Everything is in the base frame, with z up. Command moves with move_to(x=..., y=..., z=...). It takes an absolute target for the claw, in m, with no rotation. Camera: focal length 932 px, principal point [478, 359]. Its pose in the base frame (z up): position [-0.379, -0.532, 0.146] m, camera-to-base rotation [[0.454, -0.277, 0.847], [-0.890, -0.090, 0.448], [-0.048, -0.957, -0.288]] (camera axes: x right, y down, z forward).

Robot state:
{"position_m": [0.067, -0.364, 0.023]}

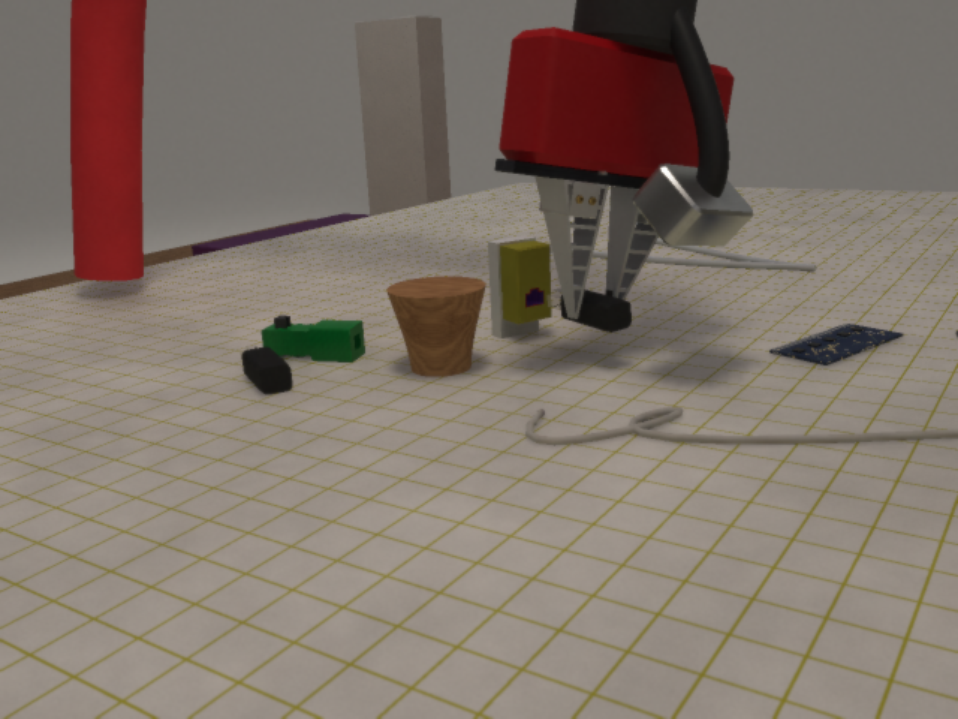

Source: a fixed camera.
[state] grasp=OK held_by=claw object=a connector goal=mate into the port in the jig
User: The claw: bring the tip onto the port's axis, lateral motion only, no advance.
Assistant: move_to(x=0.067, y=-0.364, z=0.019)
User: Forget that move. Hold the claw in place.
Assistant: move_to(x=0.067, y=-0.364, z=0.023)
